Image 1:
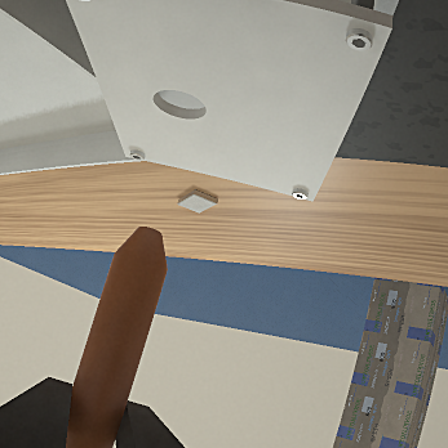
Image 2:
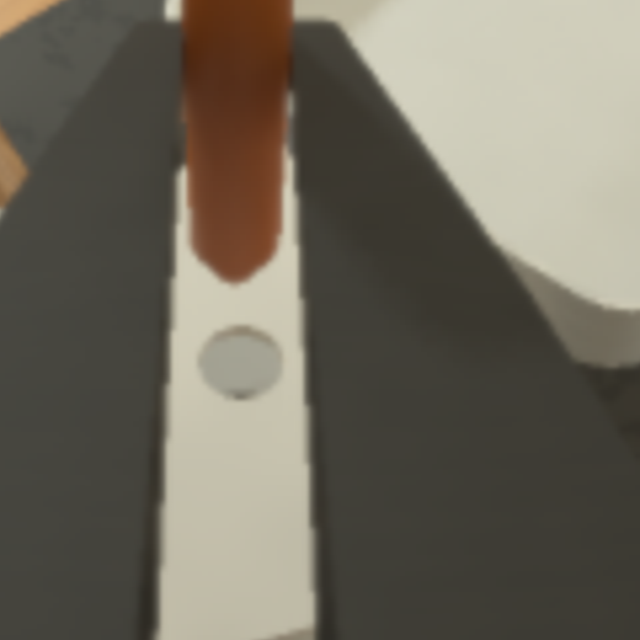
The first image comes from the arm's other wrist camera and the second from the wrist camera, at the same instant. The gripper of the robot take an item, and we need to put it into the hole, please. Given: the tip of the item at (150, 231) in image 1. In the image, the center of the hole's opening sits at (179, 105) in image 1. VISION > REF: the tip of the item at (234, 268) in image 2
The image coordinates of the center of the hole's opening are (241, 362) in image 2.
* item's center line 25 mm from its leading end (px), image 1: (120, 327)
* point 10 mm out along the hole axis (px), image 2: (241, 332)
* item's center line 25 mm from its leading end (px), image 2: (235, 166)
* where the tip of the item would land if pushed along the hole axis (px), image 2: (234, 397)
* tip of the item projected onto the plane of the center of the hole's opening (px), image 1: (189, 94)

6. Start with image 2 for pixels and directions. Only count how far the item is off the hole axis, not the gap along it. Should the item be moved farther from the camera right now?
Yes

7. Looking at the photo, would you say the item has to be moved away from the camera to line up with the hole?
Yes

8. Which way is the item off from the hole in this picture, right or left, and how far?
Left, 1.1 mm

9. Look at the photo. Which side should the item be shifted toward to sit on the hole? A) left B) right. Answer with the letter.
B

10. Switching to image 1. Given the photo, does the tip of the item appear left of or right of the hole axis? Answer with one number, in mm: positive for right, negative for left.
1.8
